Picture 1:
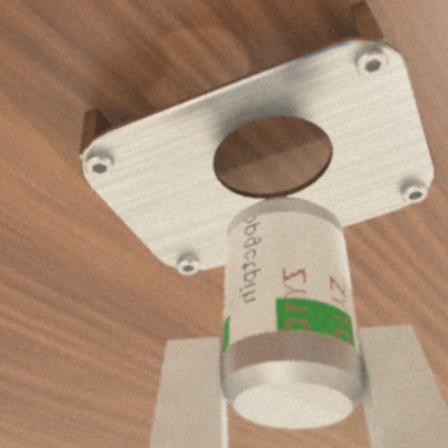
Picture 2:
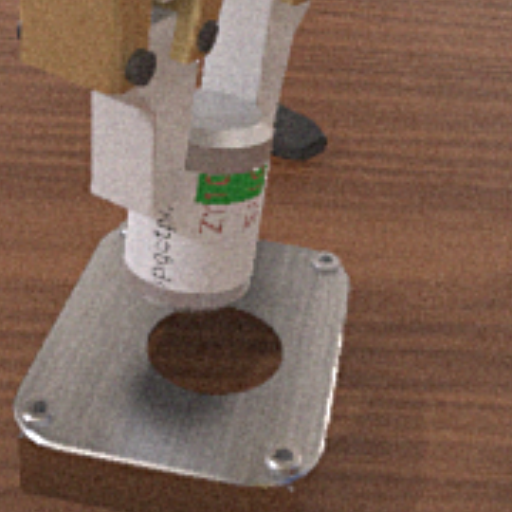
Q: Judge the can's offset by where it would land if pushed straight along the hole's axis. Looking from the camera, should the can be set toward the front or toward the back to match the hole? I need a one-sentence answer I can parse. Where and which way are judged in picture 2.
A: It should be set toward the front.
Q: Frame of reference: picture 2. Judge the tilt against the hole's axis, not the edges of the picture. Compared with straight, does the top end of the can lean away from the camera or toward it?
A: away
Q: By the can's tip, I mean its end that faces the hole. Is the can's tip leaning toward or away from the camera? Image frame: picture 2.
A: It's leaning toward the camera.
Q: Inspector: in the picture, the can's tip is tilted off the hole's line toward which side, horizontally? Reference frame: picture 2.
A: Left
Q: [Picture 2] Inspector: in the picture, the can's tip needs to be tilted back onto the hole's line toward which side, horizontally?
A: Right
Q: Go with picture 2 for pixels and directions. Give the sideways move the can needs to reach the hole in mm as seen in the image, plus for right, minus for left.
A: +5.7 mm
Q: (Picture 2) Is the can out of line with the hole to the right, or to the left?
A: left
